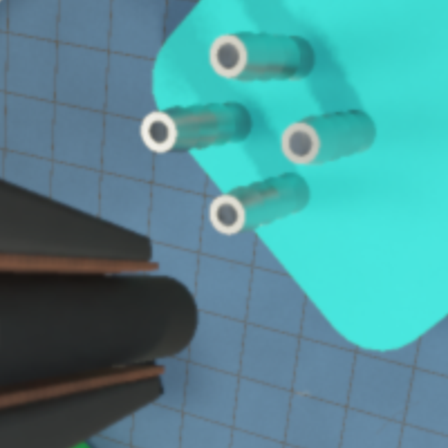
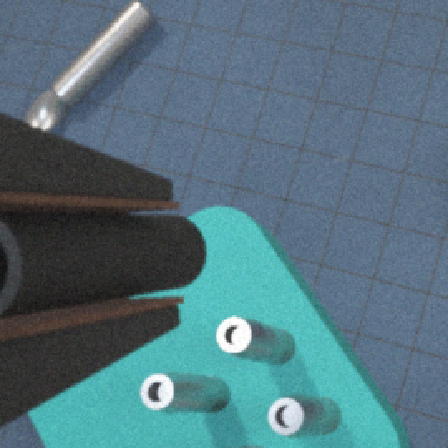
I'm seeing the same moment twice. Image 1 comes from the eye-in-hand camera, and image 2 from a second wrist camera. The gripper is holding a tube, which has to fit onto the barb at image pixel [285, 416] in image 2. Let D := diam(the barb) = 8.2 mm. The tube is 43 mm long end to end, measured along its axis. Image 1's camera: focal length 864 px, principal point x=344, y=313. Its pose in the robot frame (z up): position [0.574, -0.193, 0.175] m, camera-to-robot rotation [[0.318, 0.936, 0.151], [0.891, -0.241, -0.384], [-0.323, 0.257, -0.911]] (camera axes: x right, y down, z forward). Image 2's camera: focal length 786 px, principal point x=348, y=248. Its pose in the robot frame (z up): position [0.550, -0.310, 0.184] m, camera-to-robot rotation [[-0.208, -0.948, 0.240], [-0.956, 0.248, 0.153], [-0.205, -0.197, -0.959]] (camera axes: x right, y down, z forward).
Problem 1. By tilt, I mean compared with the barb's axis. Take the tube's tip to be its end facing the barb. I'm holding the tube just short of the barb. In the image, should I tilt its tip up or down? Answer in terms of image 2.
Down
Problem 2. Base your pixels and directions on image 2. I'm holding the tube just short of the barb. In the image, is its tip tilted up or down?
Up
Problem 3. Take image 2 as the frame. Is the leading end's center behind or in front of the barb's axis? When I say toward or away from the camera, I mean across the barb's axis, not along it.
Behind
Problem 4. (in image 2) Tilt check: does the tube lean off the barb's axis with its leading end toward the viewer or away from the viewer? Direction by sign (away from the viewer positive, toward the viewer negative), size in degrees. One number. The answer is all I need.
-1
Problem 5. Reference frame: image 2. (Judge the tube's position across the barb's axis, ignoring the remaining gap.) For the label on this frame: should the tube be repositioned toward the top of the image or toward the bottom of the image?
Bottom
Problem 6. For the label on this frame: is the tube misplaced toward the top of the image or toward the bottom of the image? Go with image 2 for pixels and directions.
Top
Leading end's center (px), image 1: x=161, y=316
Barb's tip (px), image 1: x=158, y=132
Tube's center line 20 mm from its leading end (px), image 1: x=82, y=322
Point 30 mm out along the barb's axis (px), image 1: x=44, y=146
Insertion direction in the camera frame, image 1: [0.32, -0.26, 0.91]
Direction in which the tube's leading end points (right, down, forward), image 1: [0.27, -0.03, 0.96]
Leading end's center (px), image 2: x=173, y=252
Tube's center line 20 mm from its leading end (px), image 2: x=100, y=257
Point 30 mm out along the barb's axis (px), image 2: x=227, y=417
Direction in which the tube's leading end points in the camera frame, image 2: [0.27, -0.03, 0.96]
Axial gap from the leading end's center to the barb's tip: 26.2 mm
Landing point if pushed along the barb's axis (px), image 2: x=231, y=278
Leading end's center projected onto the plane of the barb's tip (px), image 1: x=240, y=276
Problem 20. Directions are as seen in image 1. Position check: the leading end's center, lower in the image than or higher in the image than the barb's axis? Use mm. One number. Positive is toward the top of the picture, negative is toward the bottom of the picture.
-27.1
